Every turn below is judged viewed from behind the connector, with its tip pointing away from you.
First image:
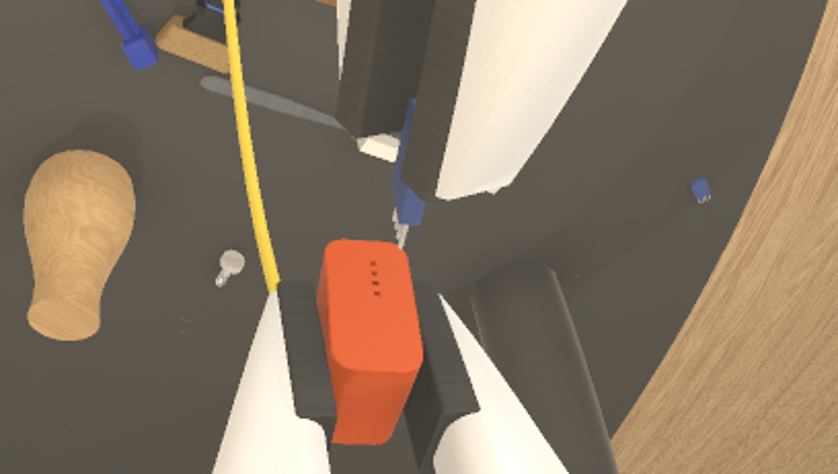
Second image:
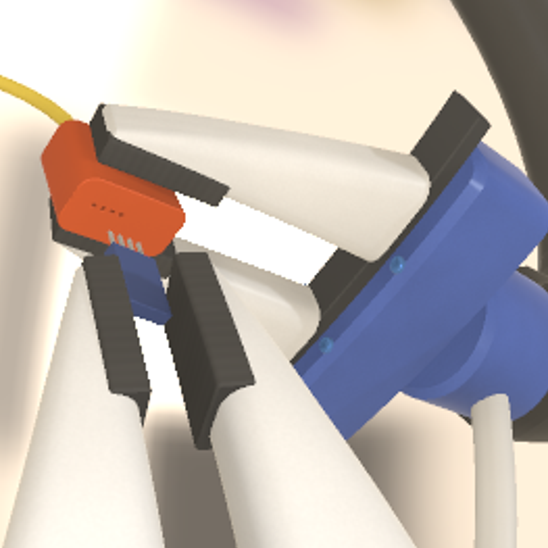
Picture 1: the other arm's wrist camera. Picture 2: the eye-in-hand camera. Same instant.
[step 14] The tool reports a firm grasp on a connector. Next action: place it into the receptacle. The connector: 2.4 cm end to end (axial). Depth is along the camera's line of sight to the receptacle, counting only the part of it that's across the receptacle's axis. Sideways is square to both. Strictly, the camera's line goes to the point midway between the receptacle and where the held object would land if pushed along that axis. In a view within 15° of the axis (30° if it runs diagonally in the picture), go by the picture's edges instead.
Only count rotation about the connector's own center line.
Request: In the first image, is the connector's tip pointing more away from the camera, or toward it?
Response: Away
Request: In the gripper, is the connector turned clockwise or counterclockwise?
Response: Clockwise
